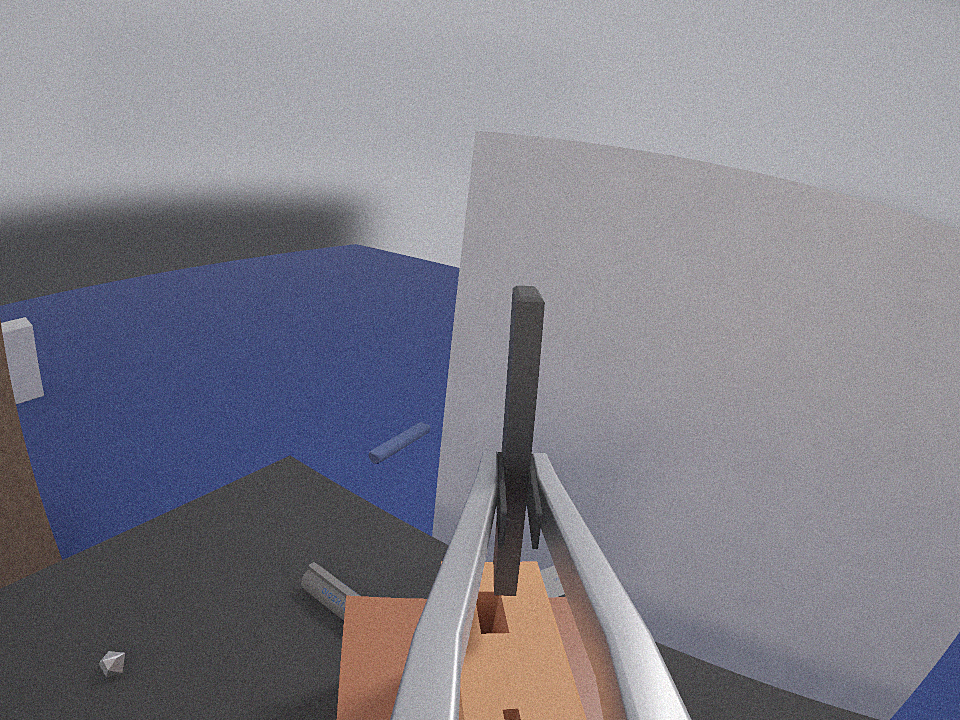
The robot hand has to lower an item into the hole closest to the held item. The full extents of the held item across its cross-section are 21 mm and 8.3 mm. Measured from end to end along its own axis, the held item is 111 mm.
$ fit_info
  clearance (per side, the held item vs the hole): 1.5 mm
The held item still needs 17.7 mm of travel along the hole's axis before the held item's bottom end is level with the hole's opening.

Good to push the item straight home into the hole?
No. Swing the item's back end 4° to the right and 2° nearer to the camera, pivoting on its leading end. Twist it 8° anticlockwise, as seen from its back end. Move the item 3 mm to the left and 1 mm nearer to the camera. Then push it straight in.
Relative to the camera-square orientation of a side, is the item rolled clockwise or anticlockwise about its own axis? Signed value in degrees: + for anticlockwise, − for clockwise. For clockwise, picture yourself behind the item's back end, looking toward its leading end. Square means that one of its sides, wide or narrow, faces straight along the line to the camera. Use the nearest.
5
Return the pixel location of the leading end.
[504, 580]
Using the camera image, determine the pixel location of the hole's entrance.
[491, 611]
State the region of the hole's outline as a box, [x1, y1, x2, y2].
[473, 591, 509, 633]
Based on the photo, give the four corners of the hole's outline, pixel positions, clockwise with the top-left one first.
[473, 591], [500, 591], [509, 633], [481, 633]
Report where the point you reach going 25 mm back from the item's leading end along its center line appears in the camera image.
[508, 528]
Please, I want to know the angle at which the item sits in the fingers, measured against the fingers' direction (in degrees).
90
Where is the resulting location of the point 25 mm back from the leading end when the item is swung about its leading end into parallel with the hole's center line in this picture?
[513, 530]
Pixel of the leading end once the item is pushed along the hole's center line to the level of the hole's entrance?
[497, 610]
